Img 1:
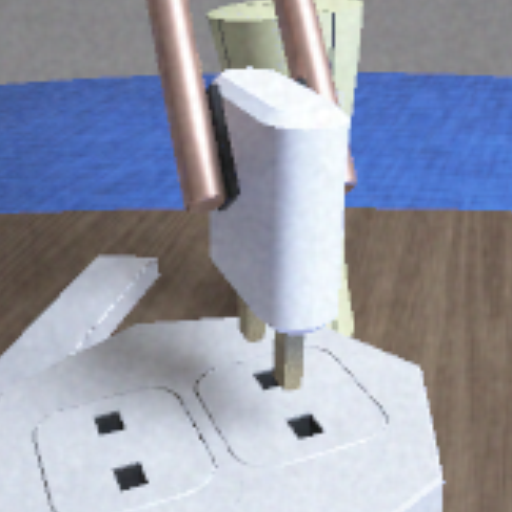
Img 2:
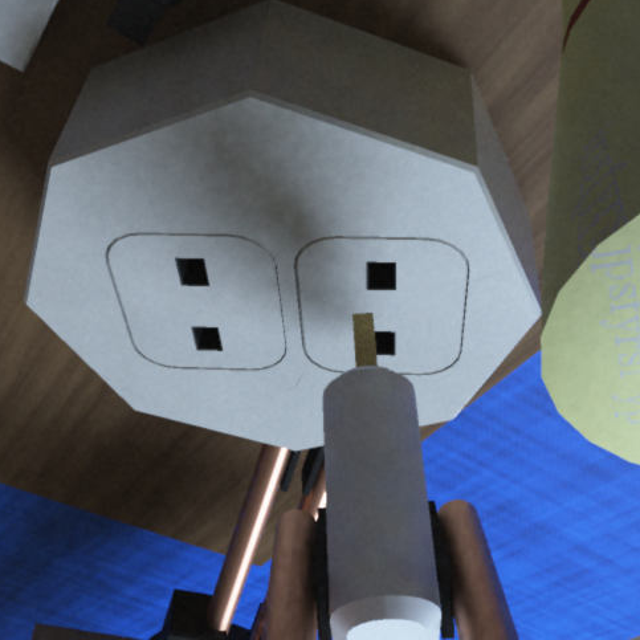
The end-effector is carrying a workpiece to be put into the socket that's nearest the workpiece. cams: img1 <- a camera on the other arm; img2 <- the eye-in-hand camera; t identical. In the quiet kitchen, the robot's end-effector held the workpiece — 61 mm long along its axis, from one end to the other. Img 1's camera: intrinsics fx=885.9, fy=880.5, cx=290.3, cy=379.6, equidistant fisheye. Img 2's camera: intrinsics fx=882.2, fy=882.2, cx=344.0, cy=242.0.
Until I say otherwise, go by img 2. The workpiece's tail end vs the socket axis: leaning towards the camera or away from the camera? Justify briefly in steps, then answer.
Tip at [364, 354]
50 mm back along its center line: [382, 597]
If it were straight, that would be at [351, 593]
The difference has a component of 3.9 px away from the camera
At about 2.58 px/mm, that's 3.9 / 2.58 = 1.5 mm
Its tail end leans asin(1.5 / 50) = 2° that way, so its tip points towards the camera
Final answer: away

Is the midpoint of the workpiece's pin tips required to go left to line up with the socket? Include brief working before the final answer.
Tip at [364, 354], socket at [381, 311]
Gap along the axis ≈ 12.1 mm
Pushed straight in, it lands at [366, 310]
Its miss has a component of 14.5 px left
Scale that way ≈ 4.63 px/mm
Offset = 14.5 / 4.63 = 3.1 mm
Final answer: no
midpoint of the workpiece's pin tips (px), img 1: [268, 359]
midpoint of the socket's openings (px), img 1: [286, 401]
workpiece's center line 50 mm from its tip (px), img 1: [273, 141]
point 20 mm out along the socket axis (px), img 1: [279, 325]
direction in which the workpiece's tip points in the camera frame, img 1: [-0.03, 0.85, 0.53]
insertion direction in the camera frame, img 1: [0.08, 0.84, 0.53]
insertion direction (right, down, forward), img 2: [0.06, -0.70, 0.71]
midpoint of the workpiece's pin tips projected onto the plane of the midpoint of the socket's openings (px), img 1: [273, 404]
